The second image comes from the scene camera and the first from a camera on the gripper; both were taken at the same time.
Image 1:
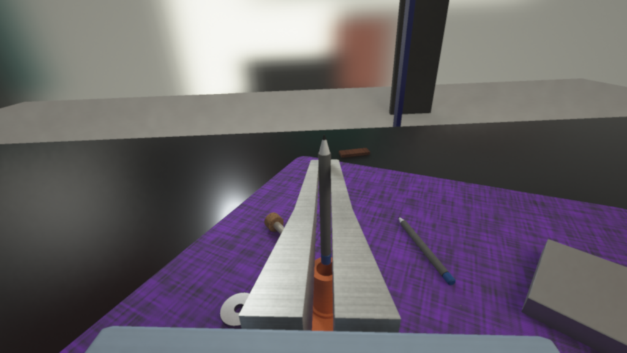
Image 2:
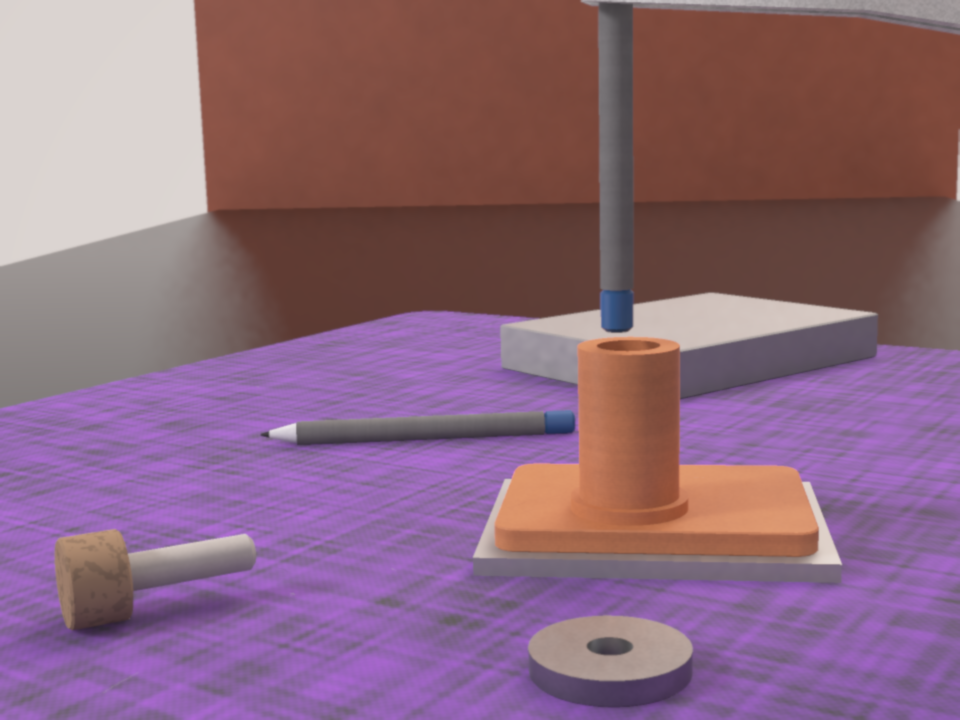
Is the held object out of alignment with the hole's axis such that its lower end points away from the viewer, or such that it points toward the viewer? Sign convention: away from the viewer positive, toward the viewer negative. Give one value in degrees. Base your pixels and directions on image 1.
0
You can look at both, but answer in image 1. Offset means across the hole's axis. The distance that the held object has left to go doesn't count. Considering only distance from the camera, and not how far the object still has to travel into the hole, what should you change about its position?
Move it closer to the camera
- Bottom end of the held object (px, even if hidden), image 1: (326, 262)
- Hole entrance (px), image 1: (326, 268)
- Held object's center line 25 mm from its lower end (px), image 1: (325, 234)
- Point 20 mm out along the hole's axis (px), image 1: (325, 246)
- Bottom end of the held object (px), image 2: (617, 331)
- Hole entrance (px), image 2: (628, 345)
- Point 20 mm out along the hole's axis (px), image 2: (627, 255)
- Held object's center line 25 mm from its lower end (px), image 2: (616, 217)
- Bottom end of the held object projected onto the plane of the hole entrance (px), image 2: (617, 345)
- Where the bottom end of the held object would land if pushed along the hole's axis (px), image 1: (326, 265)
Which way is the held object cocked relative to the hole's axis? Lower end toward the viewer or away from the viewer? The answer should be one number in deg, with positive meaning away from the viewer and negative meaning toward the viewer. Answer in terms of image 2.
0
